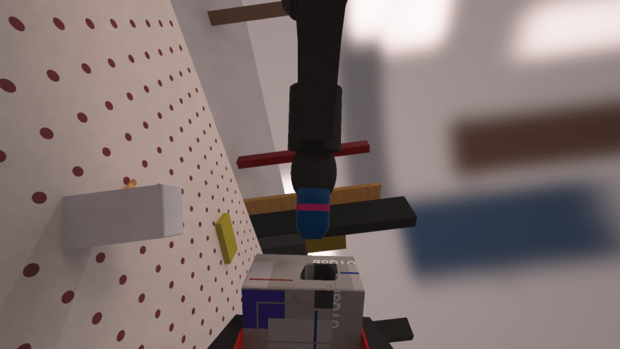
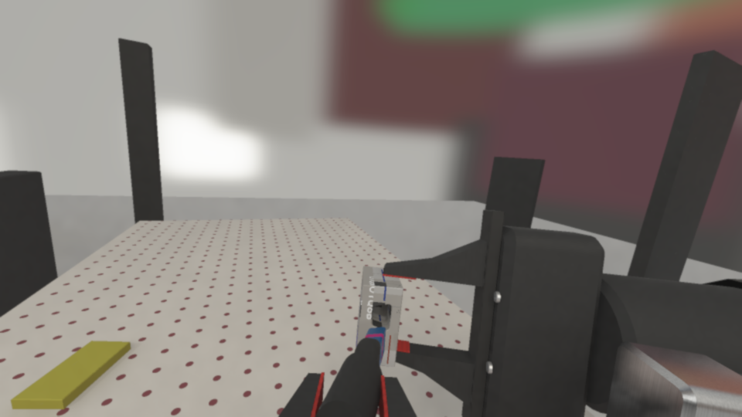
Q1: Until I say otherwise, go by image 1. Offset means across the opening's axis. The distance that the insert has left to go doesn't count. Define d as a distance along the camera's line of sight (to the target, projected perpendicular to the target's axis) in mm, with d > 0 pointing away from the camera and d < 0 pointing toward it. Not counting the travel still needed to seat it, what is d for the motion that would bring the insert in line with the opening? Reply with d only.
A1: -1.8
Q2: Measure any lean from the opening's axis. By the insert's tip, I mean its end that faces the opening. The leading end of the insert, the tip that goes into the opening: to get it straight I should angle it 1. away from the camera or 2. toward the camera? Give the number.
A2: 1
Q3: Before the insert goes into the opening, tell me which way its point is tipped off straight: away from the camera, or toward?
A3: Toward
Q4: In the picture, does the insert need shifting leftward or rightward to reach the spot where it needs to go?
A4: It needs shifting rightward.
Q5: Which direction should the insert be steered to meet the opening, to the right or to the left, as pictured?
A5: It should be steered to the right.
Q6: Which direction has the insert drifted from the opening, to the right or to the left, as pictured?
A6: It has drifted to the left.
